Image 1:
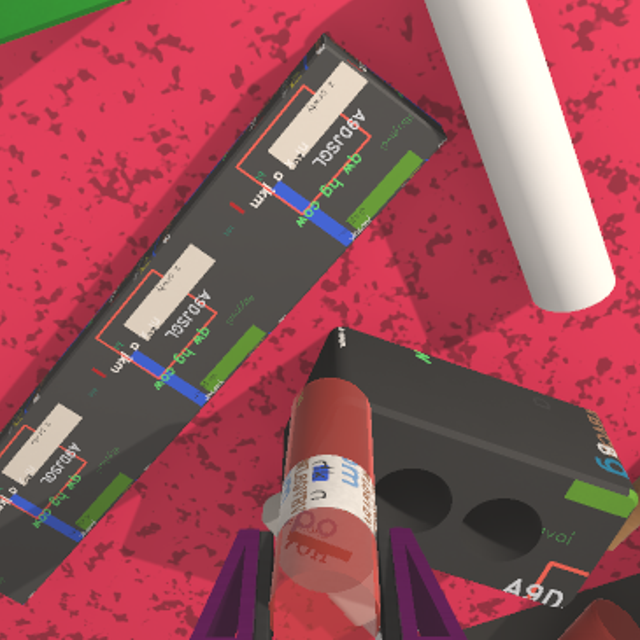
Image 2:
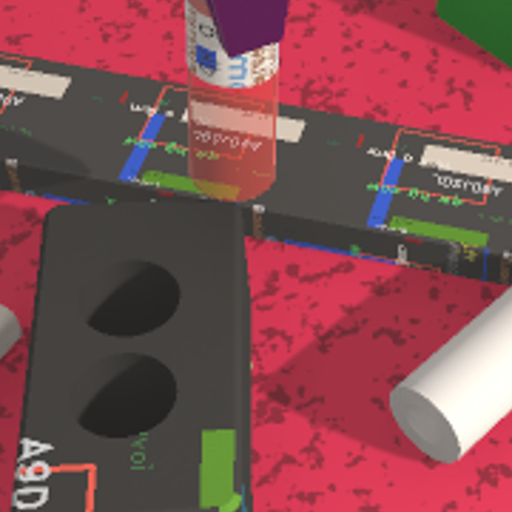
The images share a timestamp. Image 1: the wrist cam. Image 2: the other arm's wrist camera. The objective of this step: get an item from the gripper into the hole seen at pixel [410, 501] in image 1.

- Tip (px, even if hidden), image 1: (331, 410)
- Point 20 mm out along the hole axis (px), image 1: (421, 575)
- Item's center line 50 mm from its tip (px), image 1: (325, 593)
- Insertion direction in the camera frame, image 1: [0.03, -0.36, 0.93]
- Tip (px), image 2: (232, 176)
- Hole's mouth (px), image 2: (129, 297)
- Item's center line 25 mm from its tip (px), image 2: (232, 70)
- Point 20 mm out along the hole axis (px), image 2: (113, 222)
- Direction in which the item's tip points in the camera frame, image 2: [-0.15, 0.69, 0.71]
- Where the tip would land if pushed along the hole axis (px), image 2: (233, 190)
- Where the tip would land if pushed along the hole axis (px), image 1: (330, 398)
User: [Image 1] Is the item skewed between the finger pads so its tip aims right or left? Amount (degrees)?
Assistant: Right, 2 degrees
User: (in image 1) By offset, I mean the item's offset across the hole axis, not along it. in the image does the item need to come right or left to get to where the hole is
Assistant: right
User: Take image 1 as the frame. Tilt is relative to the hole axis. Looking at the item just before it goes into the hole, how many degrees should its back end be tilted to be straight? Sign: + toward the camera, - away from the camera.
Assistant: -6°
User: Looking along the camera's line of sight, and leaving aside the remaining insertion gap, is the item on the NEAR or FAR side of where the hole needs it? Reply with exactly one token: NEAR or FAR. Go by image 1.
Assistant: NEAR
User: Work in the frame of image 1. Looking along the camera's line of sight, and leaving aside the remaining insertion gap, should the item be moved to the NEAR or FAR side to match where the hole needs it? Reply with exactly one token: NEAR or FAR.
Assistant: FAR
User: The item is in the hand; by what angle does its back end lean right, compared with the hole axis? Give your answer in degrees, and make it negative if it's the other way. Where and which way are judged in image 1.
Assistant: -2
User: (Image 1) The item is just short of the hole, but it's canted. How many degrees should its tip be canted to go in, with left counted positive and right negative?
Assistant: +2°
